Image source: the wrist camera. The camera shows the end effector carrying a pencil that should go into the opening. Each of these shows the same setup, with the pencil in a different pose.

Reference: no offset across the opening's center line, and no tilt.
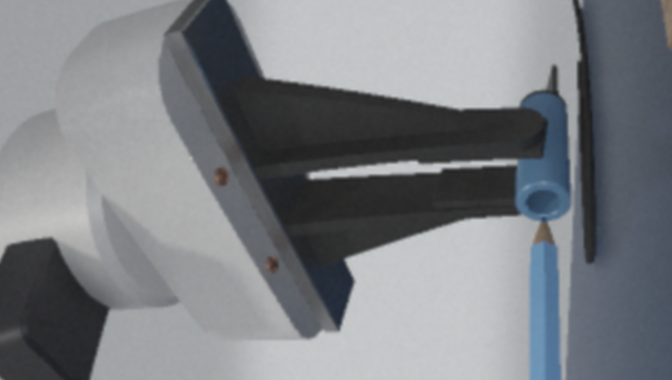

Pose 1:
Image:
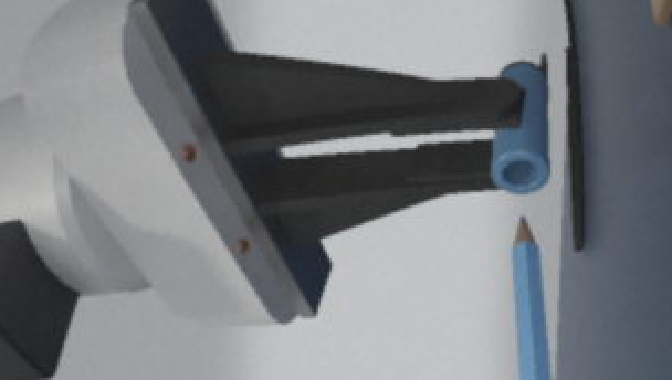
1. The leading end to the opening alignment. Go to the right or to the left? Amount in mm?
left, 0.5 mm
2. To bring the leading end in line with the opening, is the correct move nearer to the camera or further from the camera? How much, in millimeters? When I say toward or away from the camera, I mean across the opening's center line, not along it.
nearer, 9.6 mm

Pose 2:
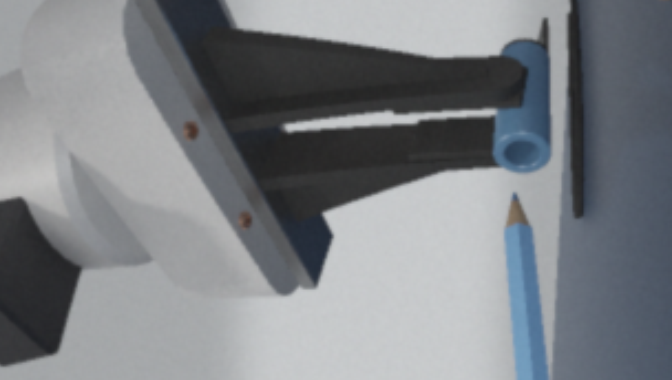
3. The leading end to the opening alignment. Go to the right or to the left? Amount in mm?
right, 1.6 mm
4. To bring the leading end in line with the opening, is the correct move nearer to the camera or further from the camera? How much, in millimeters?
nearer, 3.6 mm

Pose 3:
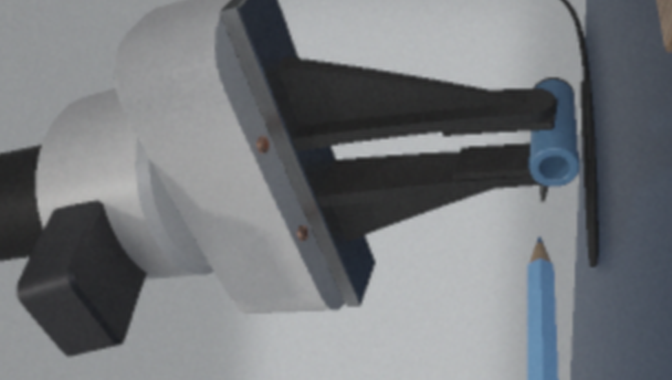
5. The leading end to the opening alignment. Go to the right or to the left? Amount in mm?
right, 4.0 mm
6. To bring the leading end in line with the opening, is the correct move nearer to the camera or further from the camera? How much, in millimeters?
nearer, 0.8 mm

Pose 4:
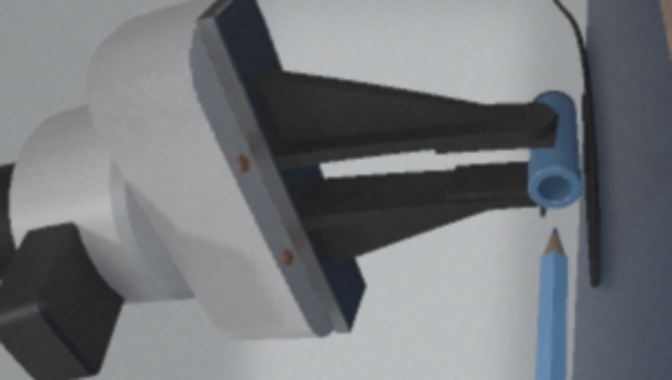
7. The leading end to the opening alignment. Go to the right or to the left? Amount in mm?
right, 0.3 mm
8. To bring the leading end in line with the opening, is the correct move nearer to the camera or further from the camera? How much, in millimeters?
nearer, 2.7 mm

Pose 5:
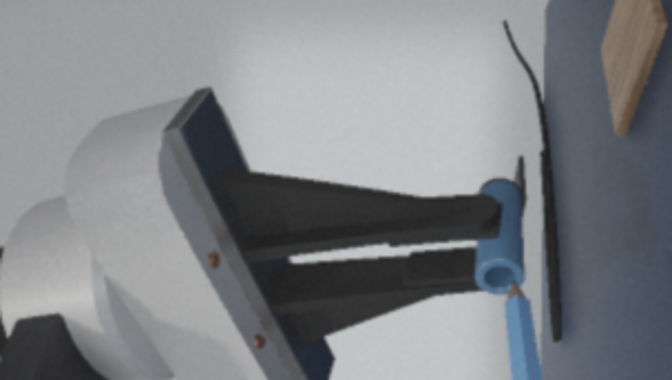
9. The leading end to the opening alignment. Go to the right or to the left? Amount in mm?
left, 3.6 mm
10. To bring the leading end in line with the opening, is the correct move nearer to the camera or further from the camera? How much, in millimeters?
further, 6.3 mm

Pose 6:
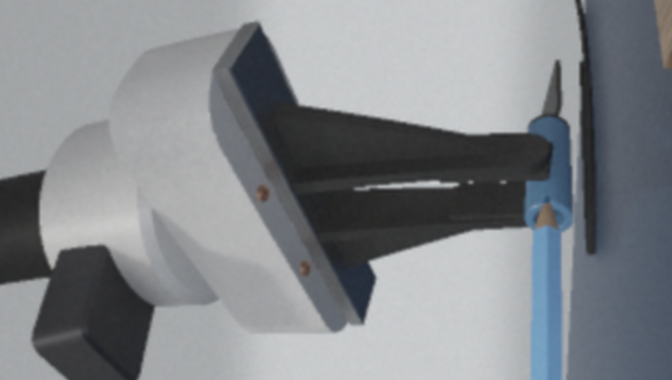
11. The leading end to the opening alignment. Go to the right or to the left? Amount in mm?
right, 0.6 mm
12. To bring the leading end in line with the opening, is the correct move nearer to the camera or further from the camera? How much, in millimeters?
further, 27.9 mm

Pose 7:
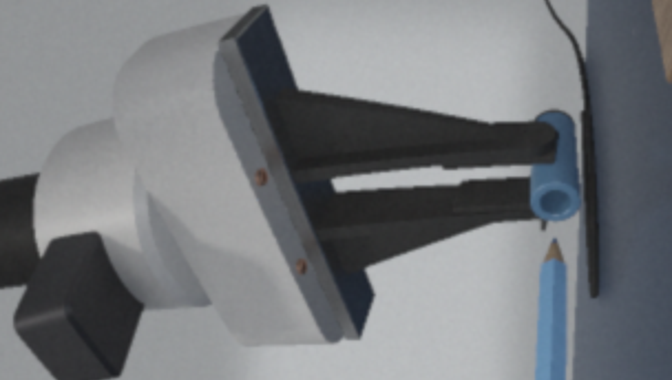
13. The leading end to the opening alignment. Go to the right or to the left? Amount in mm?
right, 0.5 mm
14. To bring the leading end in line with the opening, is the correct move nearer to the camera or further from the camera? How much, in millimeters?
further, 3.8 mm
